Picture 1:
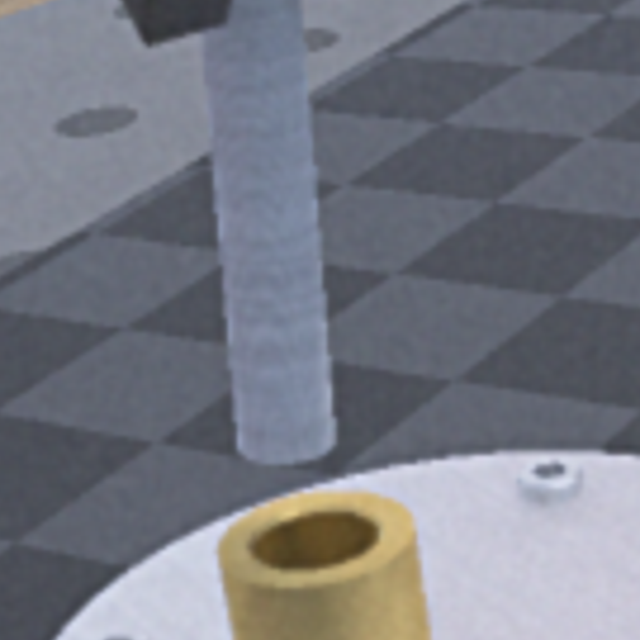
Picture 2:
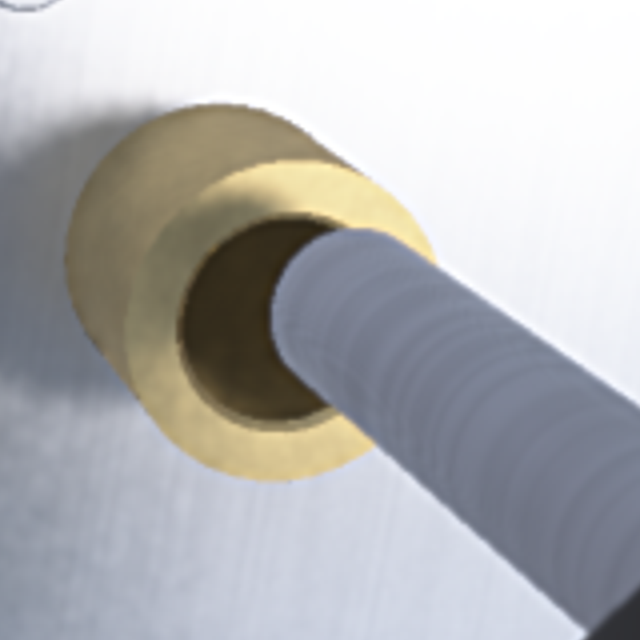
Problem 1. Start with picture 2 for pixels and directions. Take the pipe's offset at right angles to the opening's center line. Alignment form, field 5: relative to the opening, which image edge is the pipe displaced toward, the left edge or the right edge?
Right edge

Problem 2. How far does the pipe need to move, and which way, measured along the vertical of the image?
3 mm toward the bottom

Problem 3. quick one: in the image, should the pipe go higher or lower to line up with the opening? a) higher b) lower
b

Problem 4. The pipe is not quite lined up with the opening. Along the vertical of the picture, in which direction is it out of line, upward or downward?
Upward

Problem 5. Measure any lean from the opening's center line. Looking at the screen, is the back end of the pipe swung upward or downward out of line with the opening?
downward

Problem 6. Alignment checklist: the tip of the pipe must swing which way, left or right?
right

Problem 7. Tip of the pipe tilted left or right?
Left
